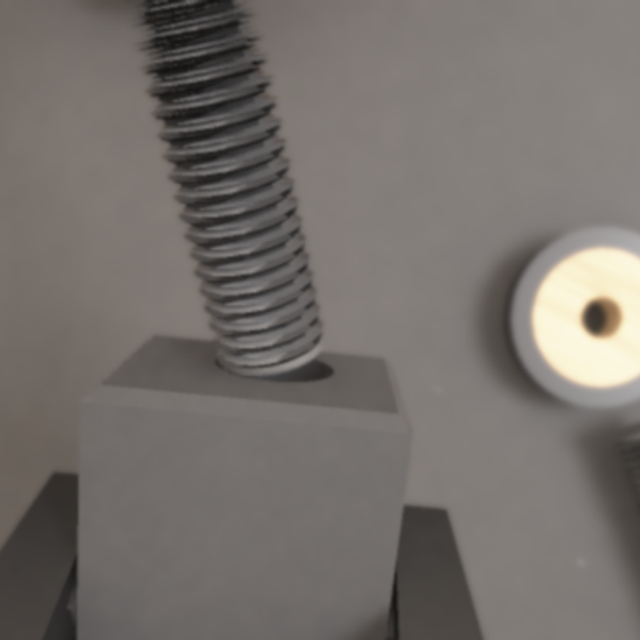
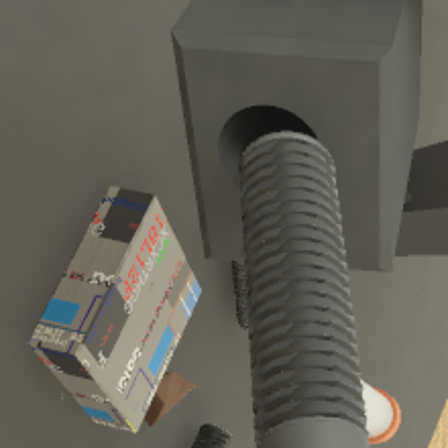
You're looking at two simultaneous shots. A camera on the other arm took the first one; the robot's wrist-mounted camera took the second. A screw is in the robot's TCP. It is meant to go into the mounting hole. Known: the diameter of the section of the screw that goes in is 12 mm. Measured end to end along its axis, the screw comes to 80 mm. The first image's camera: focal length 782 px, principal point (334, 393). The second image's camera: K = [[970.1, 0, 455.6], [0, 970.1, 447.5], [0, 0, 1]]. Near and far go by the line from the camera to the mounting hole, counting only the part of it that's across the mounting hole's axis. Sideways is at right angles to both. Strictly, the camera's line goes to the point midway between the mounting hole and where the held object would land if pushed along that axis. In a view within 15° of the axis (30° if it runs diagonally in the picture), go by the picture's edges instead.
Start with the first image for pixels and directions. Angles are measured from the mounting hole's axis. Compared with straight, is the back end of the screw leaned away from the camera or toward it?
Toward the camera
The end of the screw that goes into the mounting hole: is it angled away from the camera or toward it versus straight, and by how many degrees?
Away from the camera, 12°
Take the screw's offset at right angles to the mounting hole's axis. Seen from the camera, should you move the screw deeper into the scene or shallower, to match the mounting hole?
Deeper
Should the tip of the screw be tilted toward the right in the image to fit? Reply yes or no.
no
